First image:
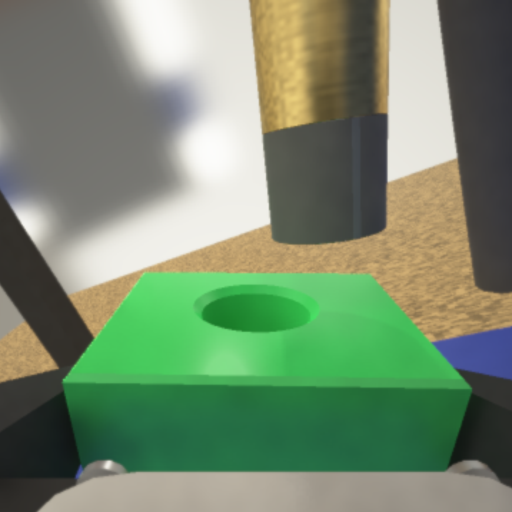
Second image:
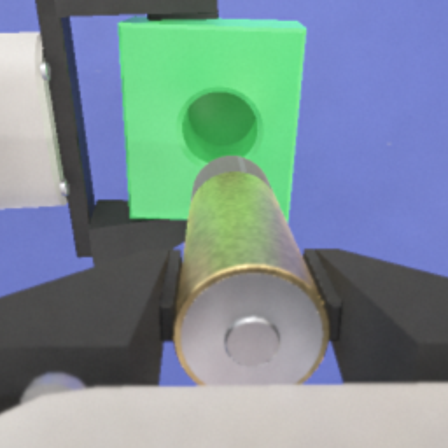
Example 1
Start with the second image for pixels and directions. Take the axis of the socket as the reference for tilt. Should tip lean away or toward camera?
toward
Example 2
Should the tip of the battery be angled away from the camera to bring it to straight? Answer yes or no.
no
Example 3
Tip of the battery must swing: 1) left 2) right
2
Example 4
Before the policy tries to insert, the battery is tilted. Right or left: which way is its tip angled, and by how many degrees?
Left, 3 degrees
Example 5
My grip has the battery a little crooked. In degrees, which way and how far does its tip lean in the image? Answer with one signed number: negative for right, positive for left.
3°
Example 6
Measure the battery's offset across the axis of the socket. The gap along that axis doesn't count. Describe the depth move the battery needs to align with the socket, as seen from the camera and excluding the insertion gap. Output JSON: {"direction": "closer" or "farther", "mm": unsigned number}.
{"direction": "closer", "mm": 13.1}
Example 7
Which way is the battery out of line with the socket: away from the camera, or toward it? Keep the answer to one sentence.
It is out of line away from the camera.
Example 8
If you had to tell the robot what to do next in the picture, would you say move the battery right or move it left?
I'd say move it left.
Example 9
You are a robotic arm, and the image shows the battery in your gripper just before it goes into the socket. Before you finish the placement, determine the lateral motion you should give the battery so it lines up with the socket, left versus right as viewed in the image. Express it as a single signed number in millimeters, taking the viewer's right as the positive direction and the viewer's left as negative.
-4.5 mm
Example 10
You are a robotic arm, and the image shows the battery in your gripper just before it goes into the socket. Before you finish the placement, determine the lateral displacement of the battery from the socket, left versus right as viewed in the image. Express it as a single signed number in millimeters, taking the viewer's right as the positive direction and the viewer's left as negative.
+4.5 mm
